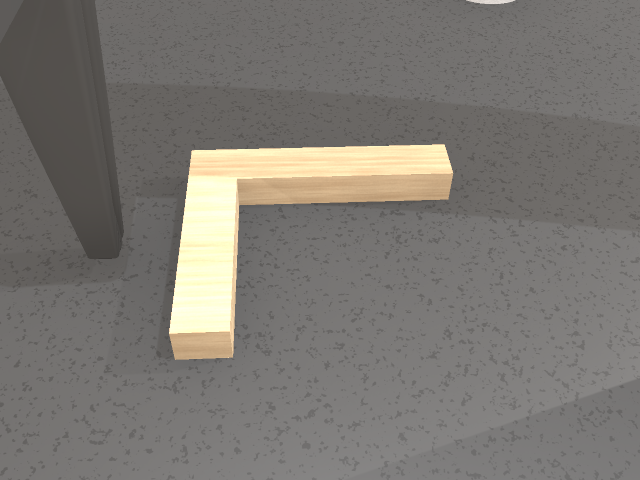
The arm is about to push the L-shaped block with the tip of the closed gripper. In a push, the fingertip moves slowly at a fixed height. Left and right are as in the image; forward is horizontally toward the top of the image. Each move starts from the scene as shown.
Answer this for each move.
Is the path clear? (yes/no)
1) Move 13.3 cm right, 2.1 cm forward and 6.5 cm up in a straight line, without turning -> yes
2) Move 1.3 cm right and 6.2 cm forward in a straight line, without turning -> yes
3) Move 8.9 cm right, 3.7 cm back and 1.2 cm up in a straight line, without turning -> no
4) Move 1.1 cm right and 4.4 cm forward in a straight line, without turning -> yes
